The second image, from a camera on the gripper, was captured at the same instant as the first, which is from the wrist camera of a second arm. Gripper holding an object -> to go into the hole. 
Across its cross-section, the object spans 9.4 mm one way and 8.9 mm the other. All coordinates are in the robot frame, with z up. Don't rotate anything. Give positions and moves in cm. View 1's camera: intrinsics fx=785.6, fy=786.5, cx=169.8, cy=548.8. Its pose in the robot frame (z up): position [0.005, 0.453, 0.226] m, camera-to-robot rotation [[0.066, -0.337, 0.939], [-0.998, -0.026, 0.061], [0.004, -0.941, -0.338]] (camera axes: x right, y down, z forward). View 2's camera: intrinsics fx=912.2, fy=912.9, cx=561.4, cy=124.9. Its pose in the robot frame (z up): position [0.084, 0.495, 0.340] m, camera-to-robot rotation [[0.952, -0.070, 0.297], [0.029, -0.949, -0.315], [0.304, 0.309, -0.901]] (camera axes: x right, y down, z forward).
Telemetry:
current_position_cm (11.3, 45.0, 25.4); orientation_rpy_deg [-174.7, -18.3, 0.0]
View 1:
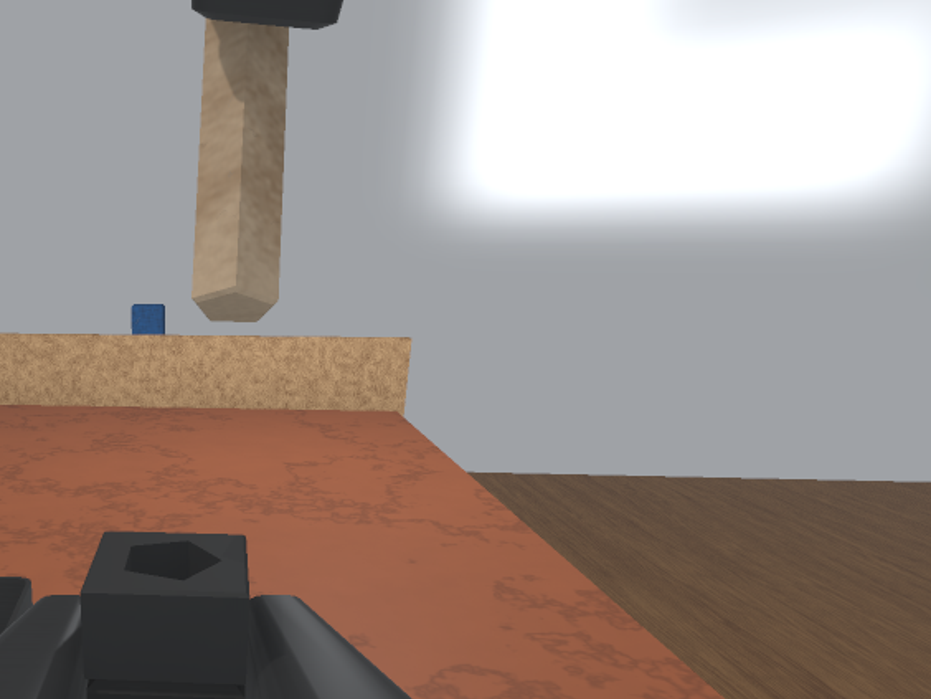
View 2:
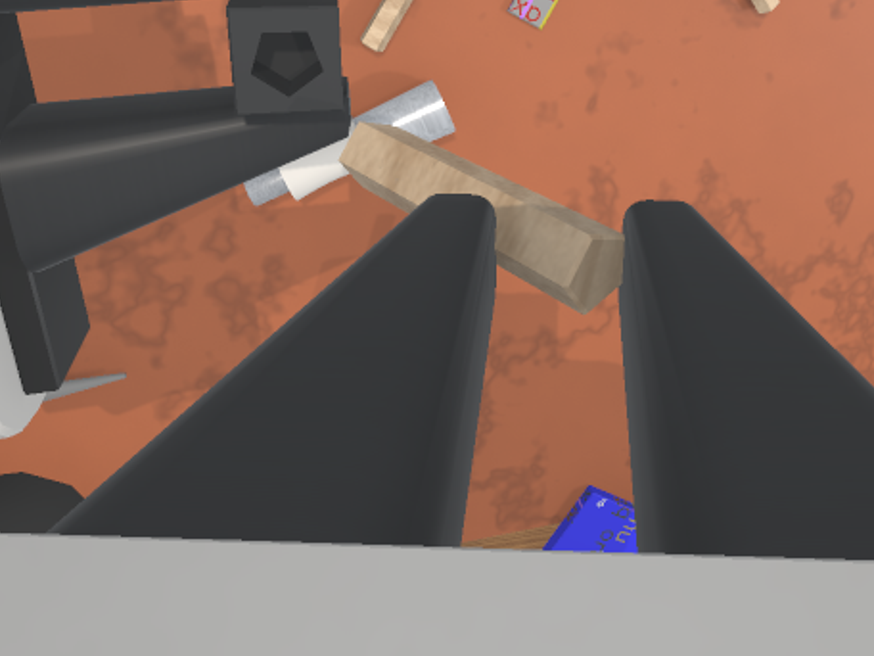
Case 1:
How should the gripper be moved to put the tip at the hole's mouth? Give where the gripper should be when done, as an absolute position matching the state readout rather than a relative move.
(10.4, 45.6, 22.8)
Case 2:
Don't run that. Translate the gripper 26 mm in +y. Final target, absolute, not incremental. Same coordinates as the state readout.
(11.3, 47.6, 25.4)
